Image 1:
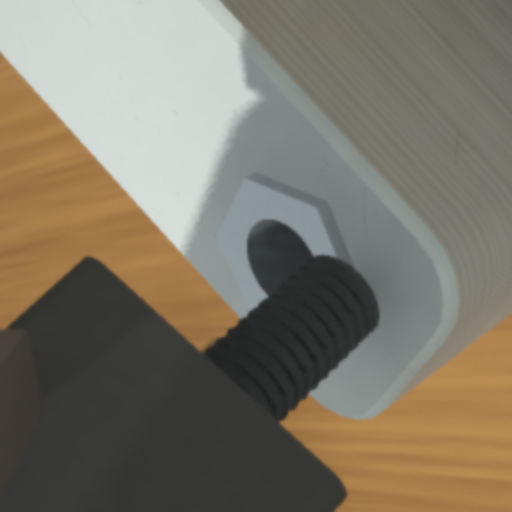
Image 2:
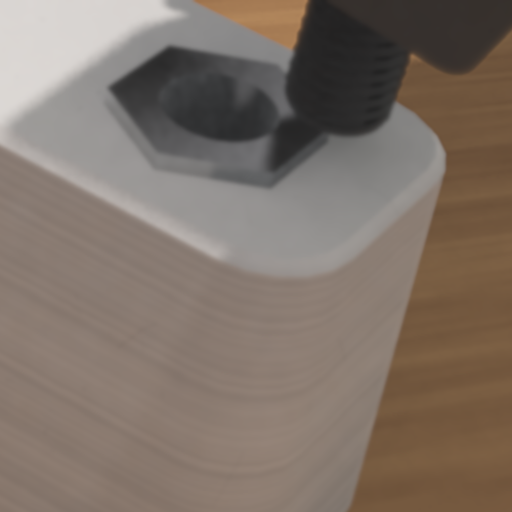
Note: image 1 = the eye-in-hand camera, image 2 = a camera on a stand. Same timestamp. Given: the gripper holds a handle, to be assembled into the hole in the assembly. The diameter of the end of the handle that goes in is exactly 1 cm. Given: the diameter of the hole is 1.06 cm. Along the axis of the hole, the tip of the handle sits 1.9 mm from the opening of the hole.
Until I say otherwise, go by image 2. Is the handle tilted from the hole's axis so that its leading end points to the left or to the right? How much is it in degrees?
left, 3°

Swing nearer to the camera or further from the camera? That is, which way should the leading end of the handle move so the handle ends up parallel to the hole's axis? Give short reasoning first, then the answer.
If it were straight, the handle would be seen about 58° from end-on
It's seen about 47° from end-on
Its tail end leans 58 - 47 = 11° nearer to the camera, so its leading end points further from the camera
Final answer: nearer

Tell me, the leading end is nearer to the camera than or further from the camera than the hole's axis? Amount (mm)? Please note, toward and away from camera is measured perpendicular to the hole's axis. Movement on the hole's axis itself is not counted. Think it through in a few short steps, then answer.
Image 2: leading end at (337, 99), hole at (220, 107)
Image 1: leading end at (343, 293), hole at (282, 266)
Let g be the gap along the axis, d the offset away from image 2's camera, and s the offset to the right in image 2
s ≈ 9.9 mm
In image 2 it looks 2.8 mm out along the axis: 0.84 g + 0.55 d - 0.02 s = 2.8
In image 1 it looks -4.0 mm out along the axis: 0.78 g - 0.45 d - 0.43 s = -4.0
Solving: g = 1.8 mm, d = 2.6 mm
Final answer: further, 2.6 mm
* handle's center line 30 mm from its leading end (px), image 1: (135, 487)
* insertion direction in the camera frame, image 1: [0.61, -0.51, 0.61]
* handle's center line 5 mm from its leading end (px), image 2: (349, 59)
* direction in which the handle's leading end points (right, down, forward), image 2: [-0.26, 0.64, 0.72]
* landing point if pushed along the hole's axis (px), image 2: (332, 117)
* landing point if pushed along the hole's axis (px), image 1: (355, 286)
